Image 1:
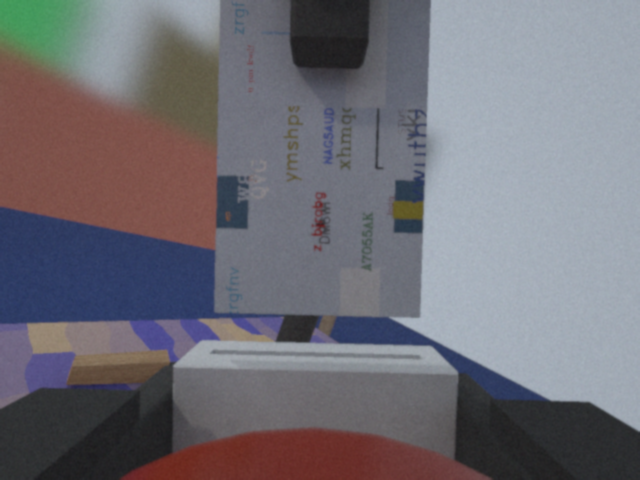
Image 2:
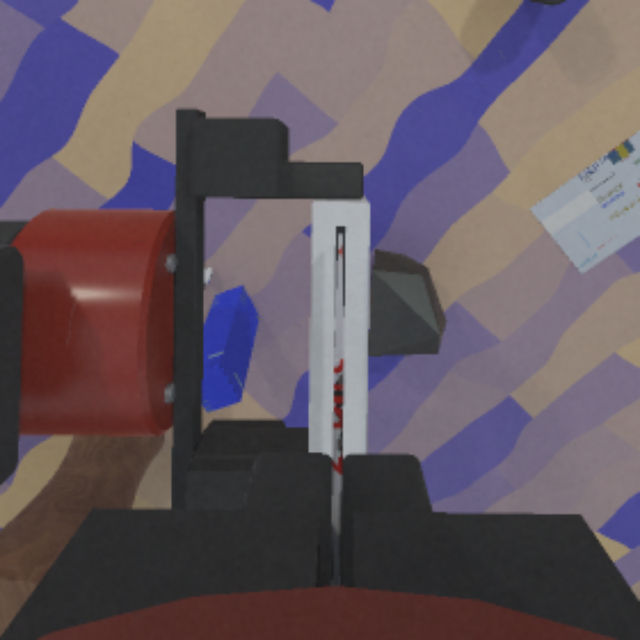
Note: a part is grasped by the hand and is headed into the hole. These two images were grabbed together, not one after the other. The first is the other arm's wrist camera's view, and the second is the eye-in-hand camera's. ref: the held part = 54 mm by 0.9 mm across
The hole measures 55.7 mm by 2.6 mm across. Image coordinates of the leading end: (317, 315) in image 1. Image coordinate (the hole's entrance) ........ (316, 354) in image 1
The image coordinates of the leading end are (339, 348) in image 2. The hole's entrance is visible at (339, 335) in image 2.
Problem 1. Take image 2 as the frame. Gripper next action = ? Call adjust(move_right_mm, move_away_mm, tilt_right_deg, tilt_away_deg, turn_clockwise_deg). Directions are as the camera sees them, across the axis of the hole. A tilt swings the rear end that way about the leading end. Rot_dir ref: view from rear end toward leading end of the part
adjust(0.0, 0.0, 0, 0, 0)
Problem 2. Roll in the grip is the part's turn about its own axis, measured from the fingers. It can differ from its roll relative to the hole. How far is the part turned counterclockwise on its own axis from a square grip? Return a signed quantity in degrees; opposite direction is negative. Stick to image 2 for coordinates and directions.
0
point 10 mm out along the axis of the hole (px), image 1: (317, 316)
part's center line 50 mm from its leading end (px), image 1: (322, 124)
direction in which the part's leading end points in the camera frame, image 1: [-0.03, 1.00, 0.02]
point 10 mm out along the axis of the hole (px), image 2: (339, 348)
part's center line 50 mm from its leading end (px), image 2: (337, 457)
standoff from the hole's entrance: 10.5 mm
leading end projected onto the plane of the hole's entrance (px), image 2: (339, 335)
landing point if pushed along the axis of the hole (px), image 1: (316, 354)
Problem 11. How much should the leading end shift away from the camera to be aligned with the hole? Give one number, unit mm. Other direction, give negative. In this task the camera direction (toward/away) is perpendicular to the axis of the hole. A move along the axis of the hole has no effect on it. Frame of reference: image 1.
0.0
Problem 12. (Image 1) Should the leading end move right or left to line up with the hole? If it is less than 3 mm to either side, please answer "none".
none
